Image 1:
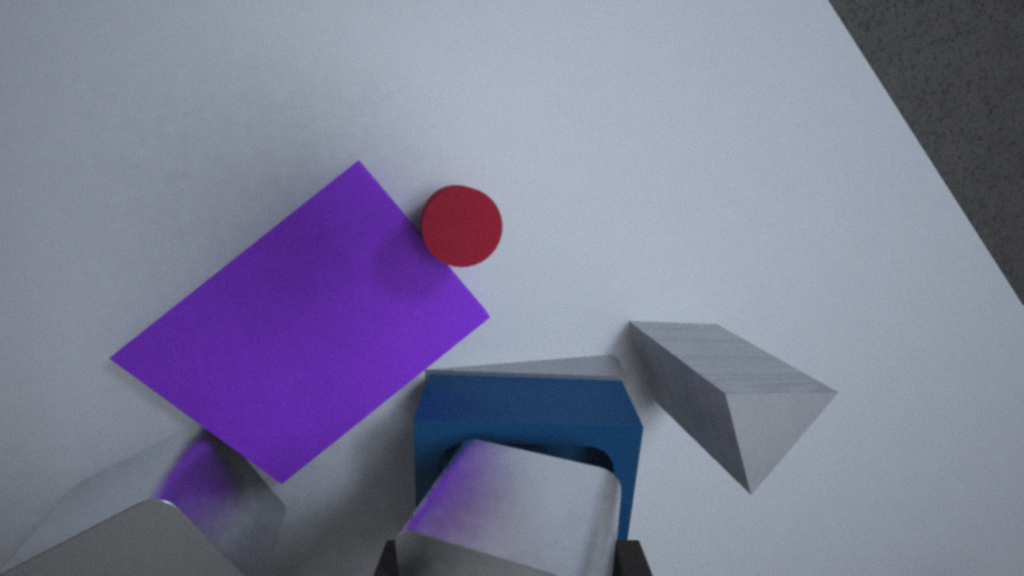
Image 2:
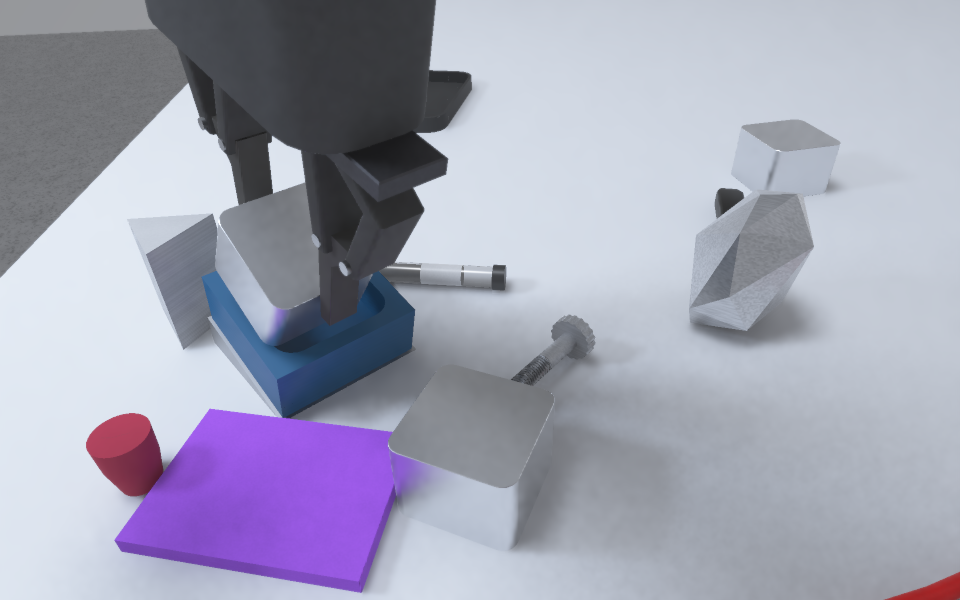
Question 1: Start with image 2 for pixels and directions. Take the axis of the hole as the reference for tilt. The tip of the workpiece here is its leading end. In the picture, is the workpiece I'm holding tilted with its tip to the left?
Yes

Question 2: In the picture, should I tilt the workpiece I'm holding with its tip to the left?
No

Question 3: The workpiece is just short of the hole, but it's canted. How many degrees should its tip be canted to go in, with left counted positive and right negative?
-10.6°

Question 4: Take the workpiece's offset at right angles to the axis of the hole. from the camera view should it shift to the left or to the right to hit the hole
to the right

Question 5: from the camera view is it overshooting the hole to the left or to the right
to the left

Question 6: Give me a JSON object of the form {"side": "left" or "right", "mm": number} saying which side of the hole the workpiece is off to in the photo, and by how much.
{"side": "left", "mm": 7.3}

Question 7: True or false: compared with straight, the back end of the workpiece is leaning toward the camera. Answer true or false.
true

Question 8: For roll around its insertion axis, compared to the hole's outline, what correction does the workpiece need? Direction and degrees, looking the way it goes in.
Clockwise 2.2°

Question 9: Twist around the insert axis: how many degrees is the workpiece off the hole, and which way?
2.2°, counterclockwise
